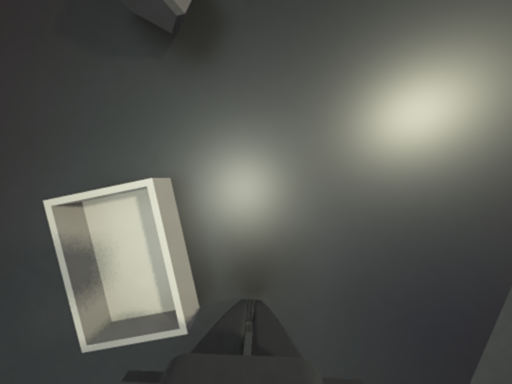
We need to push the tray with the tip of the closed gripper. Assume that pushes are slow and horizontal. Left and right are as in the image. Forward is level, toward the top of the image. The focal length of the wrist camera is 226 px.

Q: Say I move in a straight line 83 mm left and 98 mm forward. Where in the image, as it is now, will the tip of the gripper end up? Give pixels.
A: (127, 159)

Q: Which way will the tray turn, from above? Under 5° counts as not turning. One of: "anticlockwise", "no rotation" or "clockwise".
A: anticlockwise
